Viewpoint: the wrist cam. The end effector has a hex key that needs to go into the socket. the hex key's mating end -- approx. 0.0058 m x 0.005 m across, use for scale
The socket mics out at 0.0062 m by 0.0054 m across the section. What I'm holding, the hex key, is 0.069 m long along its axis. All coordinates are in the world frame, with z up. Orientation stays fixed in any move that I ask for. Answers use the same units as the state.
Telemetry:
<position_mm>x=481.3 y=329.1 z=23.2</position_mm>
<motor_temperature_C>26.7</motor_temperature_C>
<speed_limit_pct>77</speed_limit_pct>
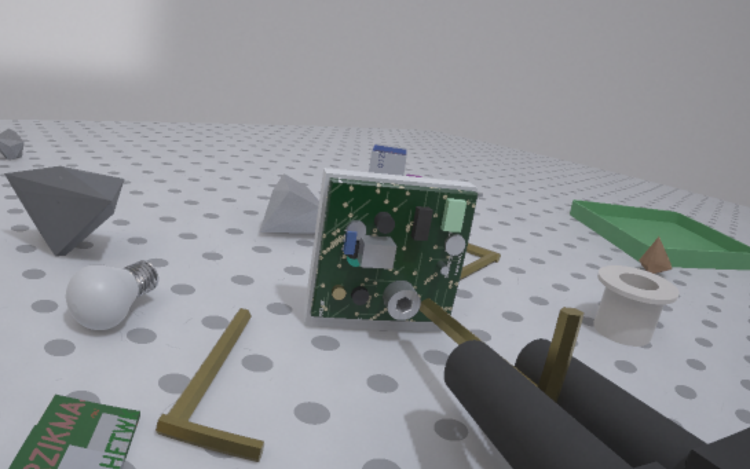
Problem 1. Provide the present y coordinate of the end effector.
329.1 mm
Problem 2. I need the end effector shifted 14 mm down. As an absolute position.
x=481.3 y=329.1 z=9.2
